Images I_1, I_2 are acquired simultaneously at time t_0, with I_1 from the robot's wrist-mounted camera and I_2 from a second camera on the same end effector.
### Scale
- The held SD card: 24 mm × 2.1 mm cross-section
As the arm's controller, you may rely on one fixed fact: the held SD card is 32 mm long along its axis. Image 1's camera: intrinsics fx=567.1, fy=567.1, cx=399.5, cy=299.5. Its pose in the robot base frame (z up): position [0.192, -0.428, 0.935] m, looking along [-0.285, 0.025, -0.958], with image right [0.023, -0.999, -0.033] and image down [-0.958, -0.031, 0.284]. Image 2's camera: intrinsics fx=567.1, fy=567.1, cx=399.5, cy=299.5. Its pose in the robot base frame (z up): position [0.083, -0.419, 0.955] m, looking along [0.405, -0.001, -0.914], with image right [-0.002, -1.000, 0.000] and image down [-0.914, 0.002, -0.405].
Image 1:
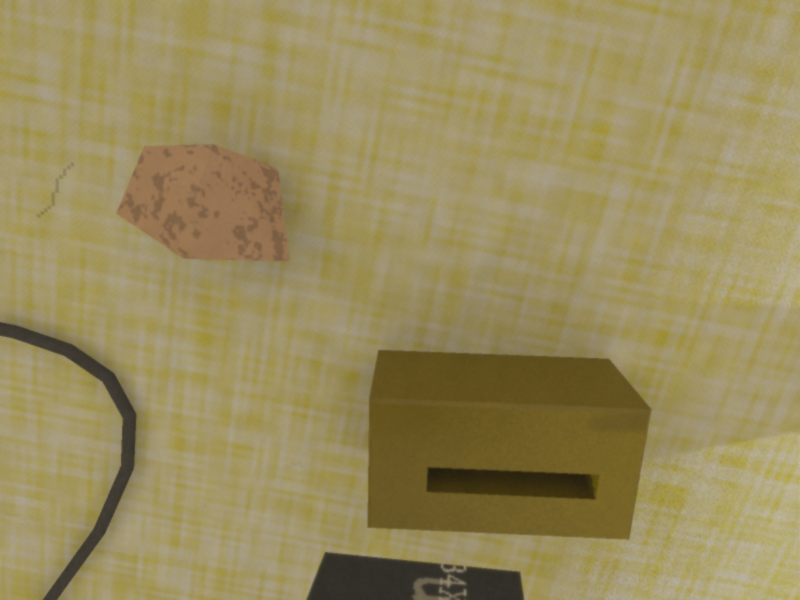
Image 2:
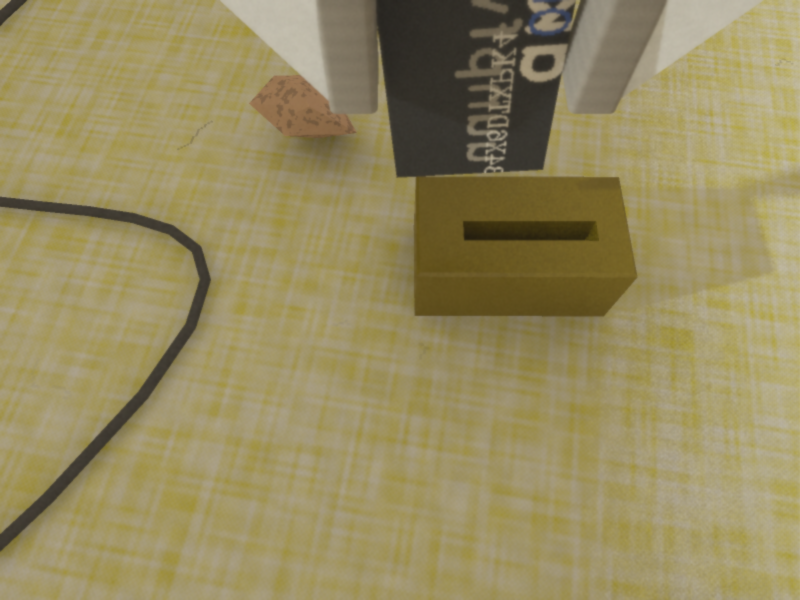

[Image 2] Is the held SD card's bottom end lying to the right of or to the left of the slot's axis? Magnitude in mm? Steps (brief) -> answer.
Leading end at [468, 169], slot at [530, 230]
Gap along the axis ≈ 19.0 mm
Pushed straight in, it lands at [458, 229]
Its miss has a component of 69.9 px to the left
Scale that way ≈ 5.13 px/mm
Offset = 69.9 / 5.13 = 13.6 mm
=> Left, 13.6 mm

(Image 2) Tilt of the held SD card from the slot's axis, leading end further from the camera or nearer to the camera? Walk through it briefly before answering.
Leading end at [468, 169]
20 mm back along its center line: [472, 67]
If it were straight, that would be at [485, 77]
The difference has a component of 8.6 px further from the camera
At about 5.64 px/mm, that's 8.6 / 5.64 = 1.5 mm
Its tail end leans asin(1.5 / 20) = 4° that way, so its leading end points nearer to the camera
=> Nearer

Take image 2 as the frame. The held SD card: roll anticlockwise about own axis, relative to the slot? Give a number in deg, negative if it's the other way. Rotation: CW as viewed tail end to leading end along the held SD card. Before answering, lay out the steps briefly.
Across its leading end, its midline runs from [396, 173] to [542, 166]
Matched to the slot, that would run from [396, 173] to [542, 166]
So it's rolled about 0°
=> 0

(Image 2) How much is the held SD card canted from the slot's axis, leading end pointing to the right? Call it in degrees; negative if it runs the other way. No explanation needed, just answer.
+6
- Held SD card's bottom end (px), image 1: [420, 568]
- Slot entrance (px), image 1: [512, 483]
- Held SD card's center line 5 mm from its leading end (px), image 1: [417, 596]
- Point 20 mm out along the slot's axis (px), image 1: [537, 581]
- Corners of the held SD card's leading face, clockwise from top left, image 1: [325, 550], [520, 570], [518, 586], [325, 566]
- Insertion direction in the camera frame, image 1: [0.03, -0.28, 0.96]
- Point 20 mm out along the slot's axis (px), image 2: [556, 167]
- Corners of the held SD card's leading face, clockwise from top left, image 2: [396, 169], [541, 161], [542, 170], [396, 178]
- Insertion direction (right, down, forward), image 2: [0.00, 0.41, 0.91]
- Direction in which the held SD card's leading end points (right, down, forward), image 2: [0.08, 0.50, 0.86]
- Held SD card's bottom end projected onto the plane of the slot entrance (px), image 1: [420, 478]

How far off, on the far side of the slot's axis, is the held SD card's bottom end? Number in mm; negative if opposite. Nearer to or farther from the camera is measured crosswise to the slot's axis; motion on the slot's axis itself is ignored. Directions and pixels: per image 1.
-2.7

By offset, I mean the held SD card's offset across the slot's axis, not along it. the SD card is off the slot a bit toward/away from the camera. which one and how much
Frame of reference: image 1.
toward, 2.7 mm
